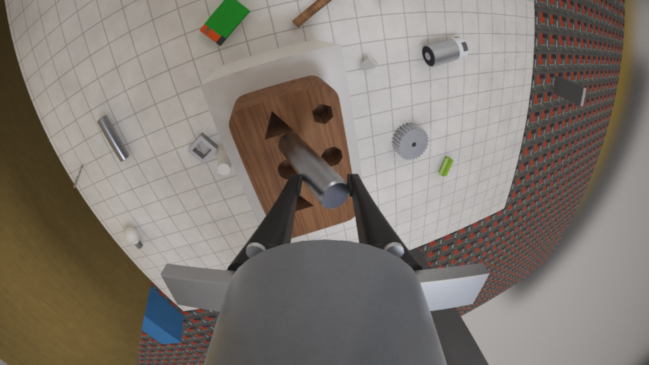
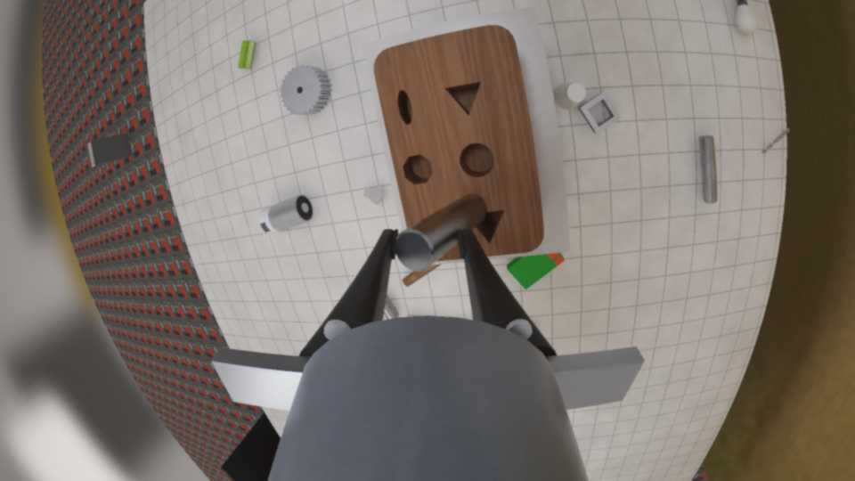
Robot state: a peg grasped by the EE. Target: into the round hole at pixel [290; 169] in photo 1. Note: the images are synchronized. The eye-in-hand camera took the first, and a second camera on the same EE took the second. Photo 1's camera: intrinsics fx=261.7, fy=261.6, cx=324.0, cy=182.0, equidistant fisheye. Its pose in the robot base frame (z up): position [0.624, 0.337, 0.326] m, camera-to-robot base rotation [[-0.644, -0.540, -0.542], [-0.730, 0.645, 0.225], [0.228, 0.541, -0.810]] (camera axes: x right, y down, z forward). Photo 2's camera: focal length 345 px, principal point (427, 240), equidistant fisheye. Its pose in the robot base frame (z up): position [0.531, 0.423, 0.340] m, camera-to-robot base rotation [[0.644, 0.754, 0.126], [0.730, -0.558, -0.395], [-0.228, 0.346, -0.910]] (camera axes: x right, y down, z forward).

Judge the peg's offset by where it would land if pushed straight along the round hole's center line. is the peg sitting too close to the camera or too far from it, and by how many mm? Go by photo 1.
too close to the camera, 25 mm
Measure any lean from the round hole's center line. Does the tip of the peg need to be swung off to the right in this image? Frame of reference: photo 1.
Yes.
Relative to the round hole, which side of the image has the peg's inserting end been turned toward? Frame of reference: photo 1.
Left
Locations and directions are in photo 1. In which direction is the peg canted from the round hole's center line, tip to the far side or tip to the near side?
near side
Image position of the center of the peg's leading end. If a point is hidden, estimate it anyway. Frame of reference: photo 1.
(289, 143)
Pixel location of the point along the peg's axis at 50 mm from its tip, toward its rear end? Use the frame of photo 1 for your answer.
(320, 177)
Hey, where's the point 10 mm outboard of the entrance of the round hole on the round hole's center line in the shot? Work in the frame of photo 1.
(291, 176)
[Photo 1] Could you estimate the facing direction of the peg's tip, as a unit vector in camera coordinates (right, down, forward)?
[-0.44, -0.50, 0.74]
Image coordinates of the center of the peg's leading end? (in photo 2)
(472, 208)
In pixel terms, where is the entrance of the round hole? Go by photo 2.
(476, 160)
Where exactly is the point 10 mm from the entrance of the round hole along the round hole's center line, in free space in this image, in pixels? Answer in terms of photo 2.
(474, 162)
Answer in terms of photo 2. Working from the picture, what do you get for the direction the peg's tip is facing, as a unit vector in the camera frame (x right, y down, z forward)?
[0.44, -0.32, 0.84]
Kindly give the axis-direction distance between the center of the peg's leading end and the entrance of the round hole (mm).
7 mm
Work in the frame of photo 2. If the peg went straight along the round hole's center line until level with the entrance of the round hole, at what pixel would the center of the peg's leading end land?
(474, 205)
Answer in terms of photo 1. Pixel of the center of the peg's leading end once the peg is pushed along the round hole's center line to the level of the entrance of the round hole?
(288, 139)
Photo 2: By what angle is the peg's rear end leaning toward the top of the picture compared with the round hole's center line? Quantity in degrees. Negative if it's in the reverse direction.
0
